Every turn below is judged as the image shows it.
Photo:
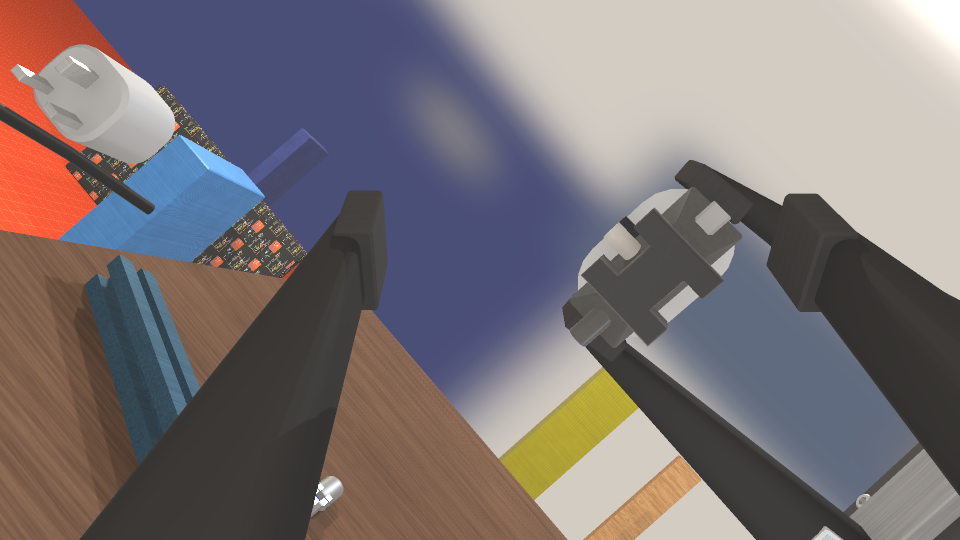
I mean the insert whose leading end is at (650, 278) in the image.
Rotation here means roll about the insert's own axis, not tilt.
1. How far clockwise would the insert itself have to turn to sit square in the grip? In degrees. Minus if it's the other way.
-7

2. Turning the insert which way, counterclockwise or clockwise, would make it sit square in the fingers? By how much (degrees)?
7 degrees counterclockwise
